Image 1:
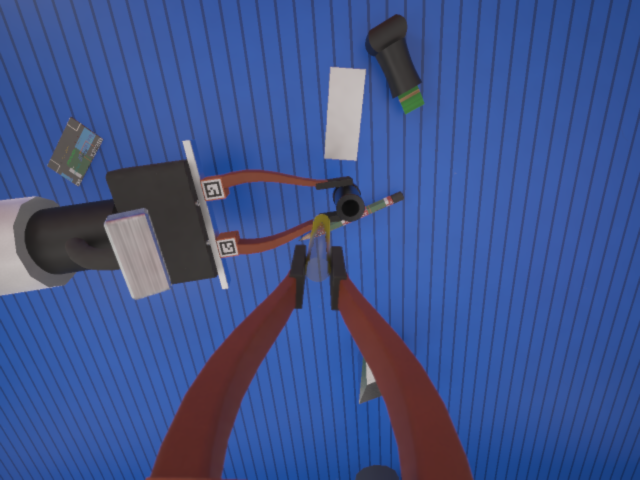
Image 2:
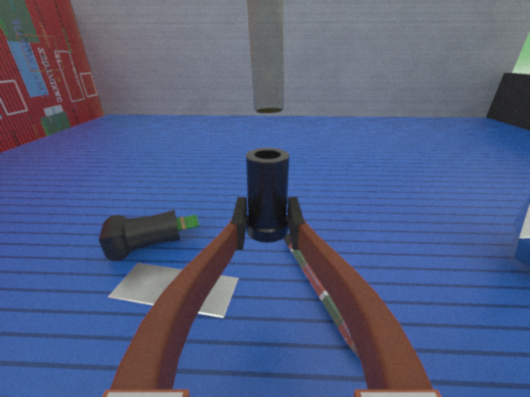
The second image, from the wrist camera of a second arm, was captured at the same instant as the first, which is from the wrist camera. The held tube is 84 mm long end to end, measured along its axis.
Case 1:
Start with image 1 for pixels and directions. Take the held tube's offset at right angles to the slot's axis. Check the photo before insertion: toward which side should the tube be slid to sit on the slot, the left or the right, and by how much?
The right, 22.3 mm
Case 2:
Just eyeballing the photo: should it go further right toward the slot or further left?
It should go further right.
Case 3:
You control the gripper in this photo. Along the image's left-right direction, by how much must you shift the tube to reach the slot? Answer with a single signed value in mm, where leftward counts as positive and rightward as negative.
-22.3 mm
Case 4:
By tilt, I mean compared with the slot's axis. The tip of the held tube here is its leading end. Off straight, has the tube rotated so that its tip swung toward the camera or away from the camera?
Away from the camera
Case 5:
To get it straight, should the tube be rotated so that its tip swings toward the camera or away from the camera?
Toward the camera
